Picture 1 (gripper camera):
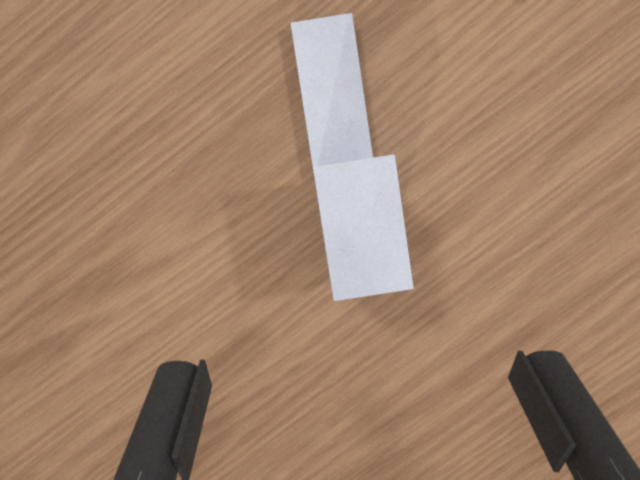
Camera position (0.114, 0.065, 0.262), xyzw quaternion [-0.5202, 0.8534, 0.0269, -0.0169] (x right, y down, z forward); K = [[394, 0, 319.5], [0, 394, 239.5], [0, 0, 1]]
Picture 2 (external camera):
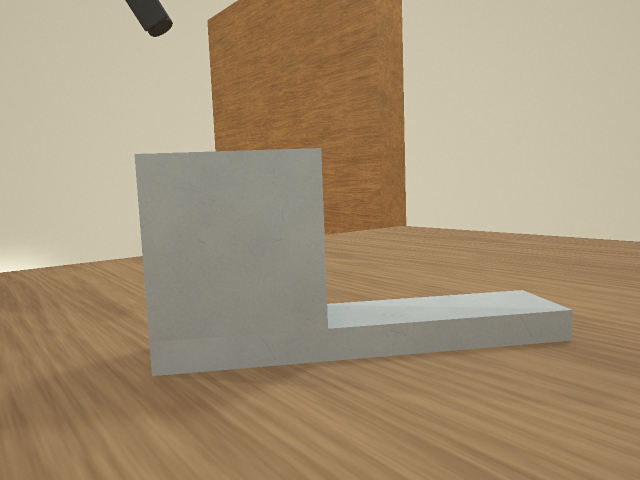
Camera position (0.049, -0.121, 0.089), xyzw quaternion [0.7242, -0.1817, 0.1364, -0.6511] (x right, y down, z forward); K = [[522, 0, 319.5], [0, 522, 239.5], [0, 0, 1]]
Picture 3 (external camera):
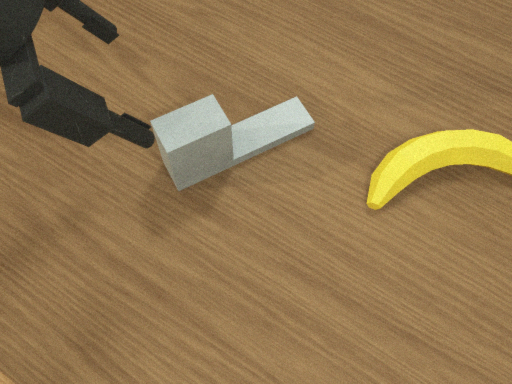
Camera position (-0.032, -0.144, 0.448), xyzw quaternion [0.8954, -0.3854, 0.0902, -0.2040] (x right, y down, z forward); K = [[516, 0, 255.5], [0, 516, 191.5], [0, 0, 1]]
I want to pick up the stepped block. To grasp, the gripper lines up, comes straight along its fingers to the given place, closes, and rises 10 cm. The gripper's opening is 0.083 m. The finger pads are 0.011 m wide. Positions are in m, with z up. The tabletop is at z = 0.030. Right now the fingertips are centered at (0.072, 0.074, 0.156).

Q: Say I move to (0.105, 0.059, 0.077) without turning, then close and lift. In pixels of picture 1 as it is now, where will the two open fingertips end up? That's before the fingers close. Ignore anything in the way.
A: (251, 228) and (428, 223)

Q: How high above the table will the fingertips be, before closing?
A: 0.047 m

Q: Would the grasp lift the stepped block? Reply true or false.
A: true
